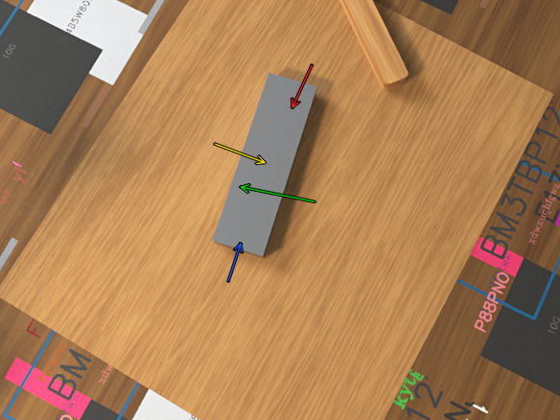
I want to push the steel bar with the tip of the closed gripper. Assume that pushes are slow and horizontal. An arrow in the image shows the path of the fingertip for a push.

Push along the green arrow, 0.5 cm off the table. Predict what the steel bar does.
It slides, and turns clockwise by about 35° (seen from above).

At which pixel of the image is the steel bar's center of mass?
[266, 164]

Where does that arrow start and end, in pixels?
From [314, 201] to [241, 187]
